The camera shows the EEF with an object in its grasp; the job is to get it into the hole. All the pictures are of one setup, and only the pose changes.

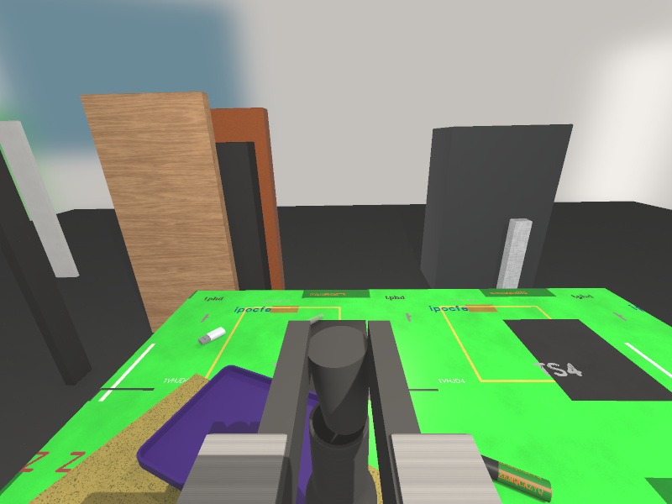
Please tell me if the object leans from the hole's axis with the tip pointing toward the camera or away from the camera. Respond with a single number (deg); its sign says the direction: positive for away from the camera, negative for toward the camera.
0
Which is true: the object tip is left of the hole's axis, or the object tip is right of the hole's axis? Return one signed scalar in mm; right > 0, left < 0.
3
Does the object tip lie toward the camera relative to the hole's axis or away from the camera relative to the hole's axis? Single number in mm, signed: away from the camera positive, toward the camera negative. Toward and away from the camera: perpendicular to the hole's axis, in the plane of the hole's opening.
0
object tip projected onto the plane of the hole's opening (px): [345, 418]

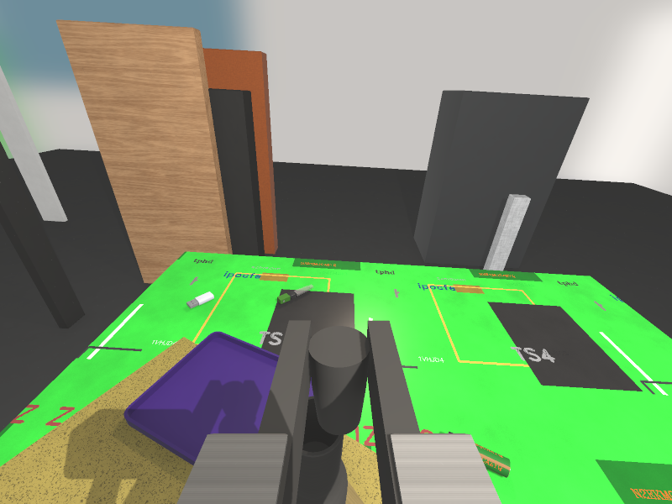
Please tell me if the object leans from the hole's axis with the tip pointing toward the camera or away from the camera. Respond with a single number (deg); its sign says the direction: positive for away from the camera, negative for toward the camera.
-8
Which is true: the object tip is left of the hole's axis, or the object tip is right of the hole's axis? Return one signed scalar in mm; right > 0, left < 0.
10
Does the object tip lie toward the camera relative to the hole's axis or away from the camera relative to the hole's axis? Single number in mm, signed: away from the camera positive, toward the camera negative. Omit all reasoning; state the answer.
1
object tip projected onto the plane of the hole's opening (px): [338, 423]

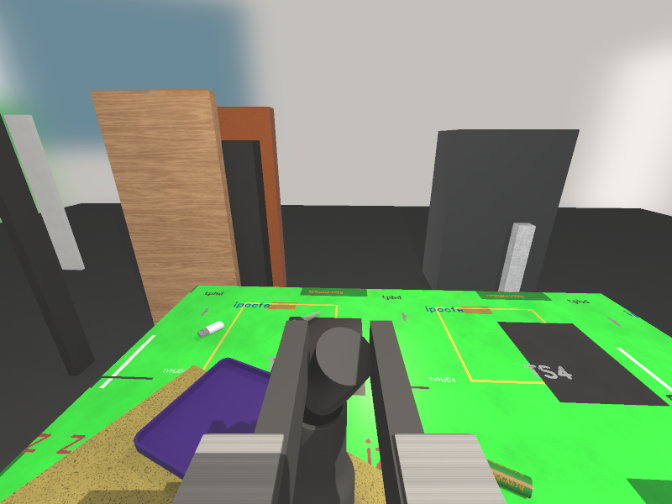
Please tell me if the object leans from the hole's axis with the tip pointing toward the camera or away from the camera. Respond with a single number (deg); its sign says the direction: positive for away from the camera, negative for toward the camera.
21
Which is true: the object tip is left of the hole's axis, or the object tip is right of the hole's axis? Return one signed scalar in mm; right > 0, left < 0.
1
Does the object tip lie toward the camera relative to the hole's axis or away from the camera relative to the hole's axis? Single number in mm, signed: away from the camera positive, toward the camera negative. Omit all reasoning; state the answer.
1
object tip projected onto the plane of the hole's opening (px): [321, 399]

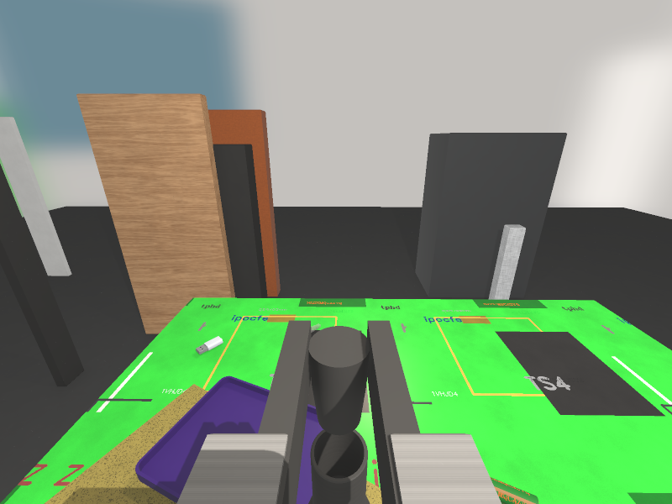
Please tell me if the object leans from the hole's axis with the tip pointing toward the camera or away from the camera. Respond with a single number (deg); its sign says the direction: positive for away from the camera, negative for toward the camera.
0
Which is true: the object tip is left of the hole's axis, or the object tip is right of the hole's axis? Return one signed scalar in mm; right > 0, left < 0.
0
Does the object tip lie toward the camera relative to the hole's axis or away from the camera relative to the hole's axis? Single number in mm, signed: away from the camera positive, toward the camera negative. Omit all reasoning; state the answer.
0
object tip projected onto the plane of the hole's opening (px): [339, 450]

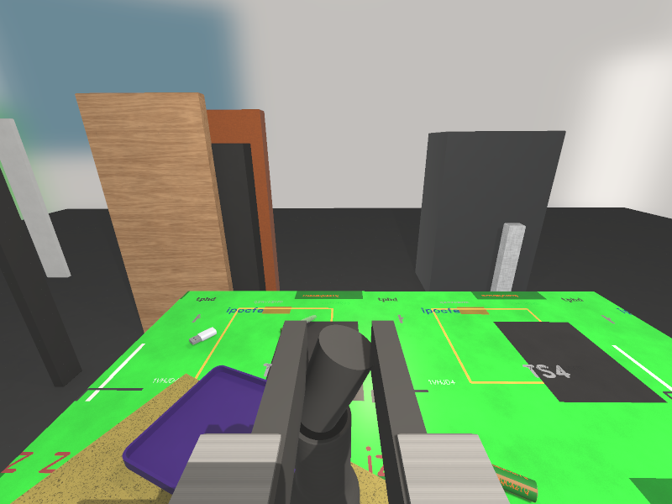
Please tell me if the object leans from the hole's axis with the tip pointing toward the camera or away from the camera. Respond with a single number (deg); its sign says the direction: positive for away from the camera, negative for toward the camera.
3
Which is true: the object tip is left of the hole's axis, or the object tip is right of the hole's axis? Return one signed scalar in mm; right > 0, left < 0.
-2
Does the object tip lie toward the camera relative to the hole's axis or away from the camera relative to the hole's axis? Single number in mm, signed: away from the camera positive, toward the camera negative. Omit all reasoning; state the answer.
-1
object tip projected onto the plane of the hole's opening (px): [317, 416]

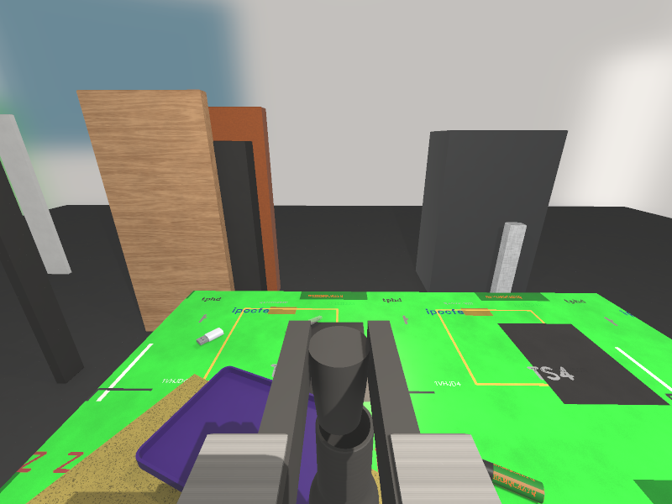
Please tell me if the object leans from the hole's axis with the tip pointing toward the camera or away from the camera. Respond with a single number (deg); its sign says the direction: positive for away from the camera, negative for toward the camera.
0
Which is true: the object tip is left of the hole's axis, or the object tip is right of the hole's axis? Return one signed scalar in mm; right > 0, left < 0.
-2
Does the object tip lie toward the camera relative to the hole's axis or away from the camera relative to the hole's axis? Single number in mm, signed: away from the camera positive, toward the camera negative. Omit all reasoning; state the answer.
-2
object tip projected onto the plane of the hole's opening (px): [339, 427]

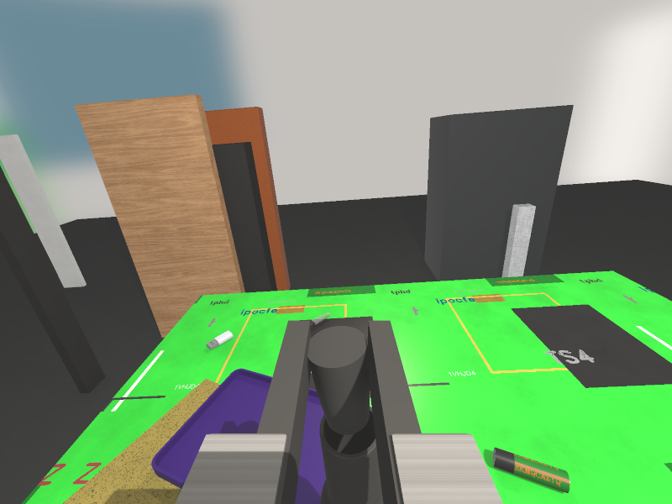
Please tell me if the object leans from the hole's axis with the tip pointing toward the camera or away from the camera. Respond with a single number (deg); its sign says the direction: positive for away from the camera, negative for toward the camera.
-1
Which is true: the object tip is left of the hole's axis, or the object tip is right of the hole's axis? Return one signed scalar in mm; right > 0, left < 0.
-1
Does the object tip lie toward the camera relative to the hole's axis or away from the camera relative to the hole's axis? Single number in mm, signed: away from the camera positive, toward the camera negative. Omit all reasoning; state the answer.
3
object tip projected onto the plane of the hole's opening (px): [348, 419]

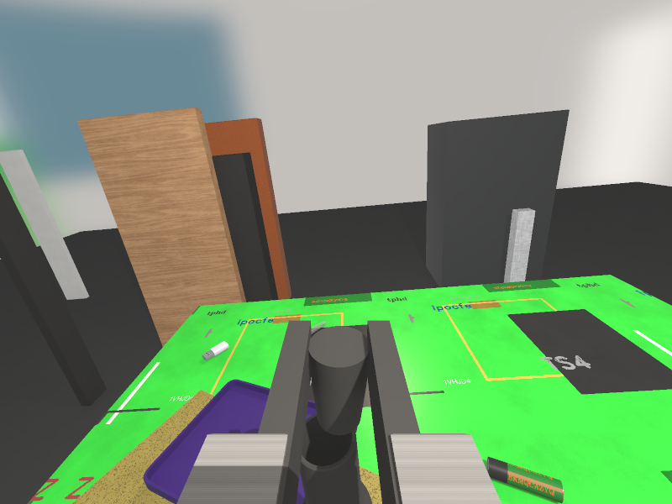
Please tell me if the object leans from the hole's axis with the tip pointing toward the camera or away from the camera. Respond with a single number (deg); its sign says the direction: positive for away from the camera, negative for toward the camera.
1
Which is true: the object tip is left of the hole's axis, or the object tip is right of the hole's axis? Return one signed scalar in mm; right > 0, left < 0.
7
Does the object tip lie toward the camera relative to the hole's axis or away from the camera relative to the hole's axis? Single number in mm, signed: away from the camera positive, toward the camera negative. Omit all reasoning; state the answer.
3
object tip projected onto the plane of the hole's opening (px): [340, 427]
